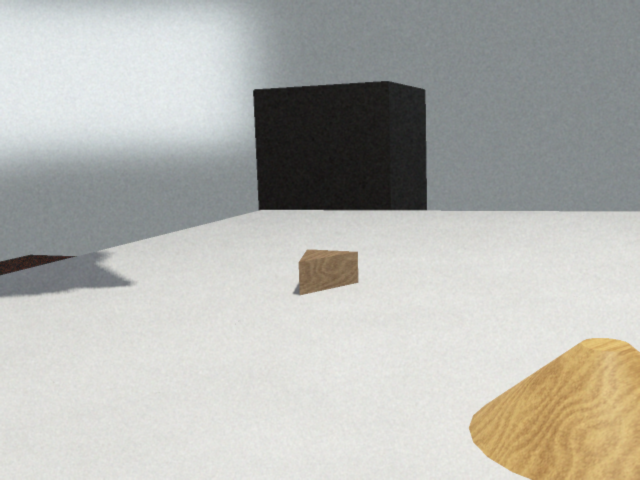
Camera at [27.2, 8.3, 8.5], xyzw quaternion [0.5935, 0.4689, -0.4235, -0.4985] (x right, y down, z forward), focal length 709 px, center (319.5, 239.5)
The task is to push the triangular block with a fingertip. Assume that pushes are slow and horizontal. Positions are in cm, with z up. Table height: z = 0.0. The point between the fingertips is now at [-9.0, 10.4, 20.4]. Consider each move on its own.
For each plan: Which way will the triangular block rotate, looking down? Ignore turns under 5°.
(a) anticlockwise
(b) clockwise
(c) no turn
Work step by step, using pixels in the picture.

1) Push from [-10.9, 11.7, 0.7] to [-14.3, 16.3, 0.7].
Center of mass: [322, 269]
Path: [244, 281] to [315, 265]
Looking along the push, its line passes 1.9 cm left of the center of mass.
Pushing on the left turns it clockwise.
Answer: b

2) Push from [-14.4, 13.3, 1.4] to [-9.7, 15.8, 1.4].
Center of mass: [322, 269]
Path: [263, 257] to [322, 268]
Looking along the push, its line passes 1.4 cm right of the center of mass.
Pushing on the right turns it counterclockwise.
Answer: a

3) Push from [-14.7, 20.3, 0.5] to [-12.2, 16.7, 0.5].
Center of mass: [322, 269]
Path: [377, 263] to [328, 275]
Looking along the push, its line passes 0.1 cm right of the center of mass.
That leaves almost no lever to turn it.
Answer: c
